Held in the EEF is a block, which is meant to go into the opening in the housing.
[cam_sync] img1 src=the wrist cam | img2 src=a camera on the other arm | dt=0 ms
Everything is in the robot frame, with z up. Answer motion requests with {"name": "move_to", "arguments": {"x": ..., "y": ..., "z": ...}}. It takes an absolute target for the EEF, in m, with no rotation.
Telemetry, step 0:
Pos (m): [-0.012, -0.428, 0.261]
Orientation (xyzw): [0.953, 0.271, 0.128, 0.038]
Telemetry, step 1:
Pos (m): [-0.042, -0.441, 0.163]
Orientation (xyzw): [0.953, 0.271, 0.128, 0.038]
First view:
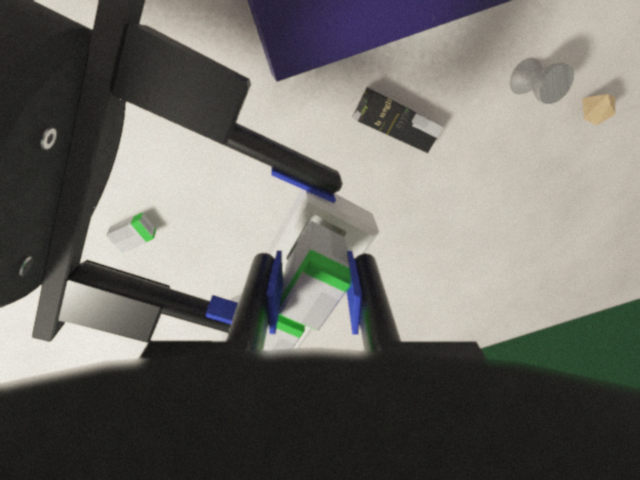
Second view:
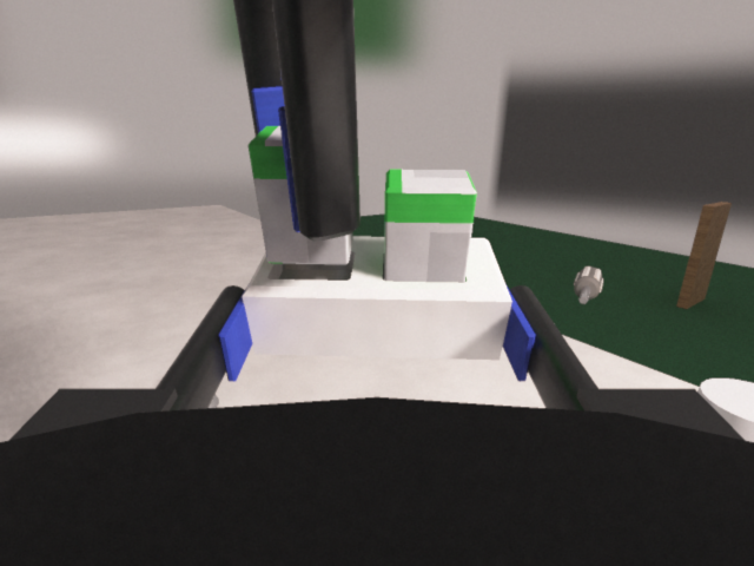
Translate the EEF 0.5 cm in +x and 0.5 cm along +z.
{"name": "move_to", "arguments": {"x": -0.037, "y": -0.441, "z": 0.168}}
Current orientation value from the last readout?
[0.953, 0.271, 0.128, 0.038]
